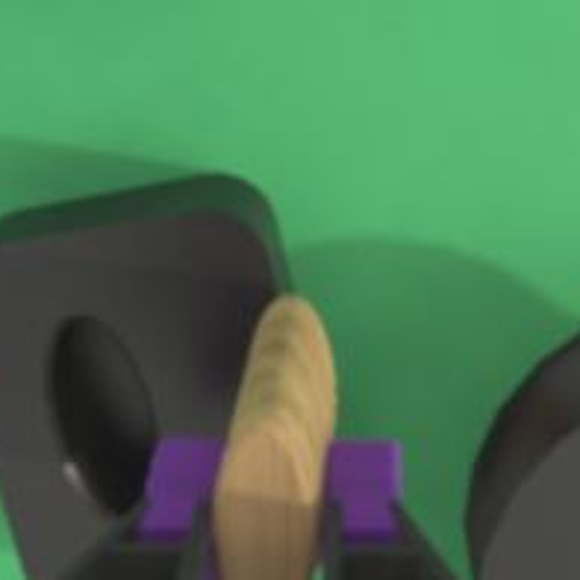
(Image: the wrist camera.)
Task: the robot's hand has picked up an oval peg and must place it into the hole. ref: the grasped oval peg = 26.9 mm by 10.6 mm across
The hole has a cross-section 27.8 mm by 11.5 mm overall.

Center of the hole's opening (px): [103, 424]
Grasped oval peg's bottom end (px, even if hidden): [291, 396]
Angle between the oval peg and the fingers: 3°
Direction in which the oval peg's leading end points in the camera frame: [0.05, -0.31, 0.95]
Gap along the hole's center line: 1.1 mm
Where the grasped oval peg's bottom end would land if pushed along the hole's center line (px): [292, 392]

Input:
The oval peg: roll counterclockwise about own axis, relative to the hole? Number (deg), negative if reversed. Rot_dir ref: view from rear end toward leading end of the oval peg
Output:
-12

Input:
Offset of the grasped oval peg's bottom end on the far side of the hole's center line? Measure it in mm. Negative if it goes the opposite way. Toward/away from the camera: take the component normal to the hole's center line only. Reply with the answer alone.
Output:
-10.6

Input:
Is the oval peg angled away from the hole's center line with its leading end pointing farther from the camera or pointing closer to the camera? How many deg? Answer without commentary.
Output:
Closer, 1°

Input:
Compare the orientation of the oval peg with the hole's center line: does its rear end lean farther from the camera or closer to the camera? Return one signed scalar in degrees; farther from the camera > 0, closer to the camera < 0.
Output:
1
